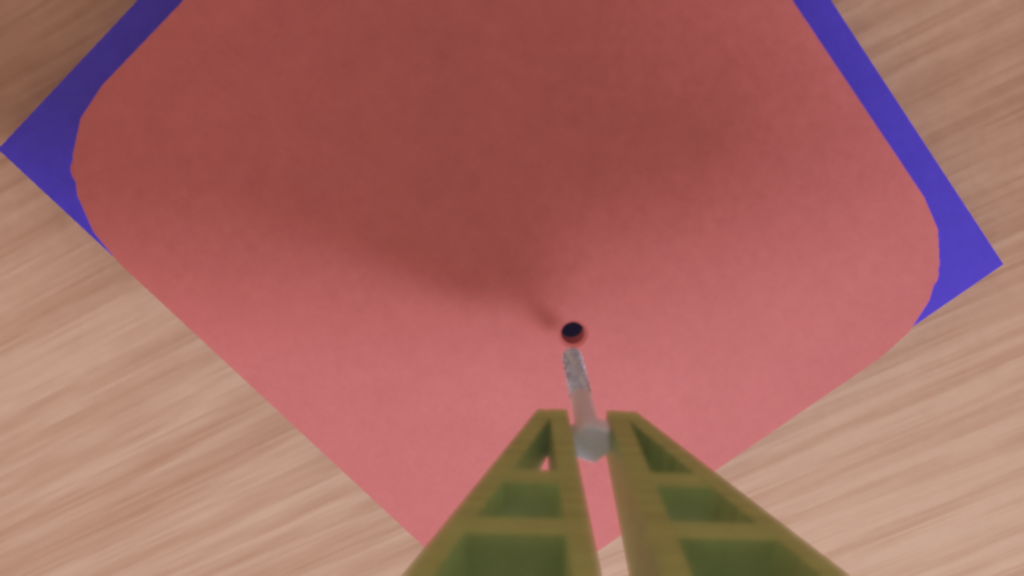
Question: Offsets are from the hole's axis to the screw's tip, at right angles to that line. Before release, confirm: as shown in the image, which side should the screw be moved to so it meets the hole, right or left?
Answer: Right
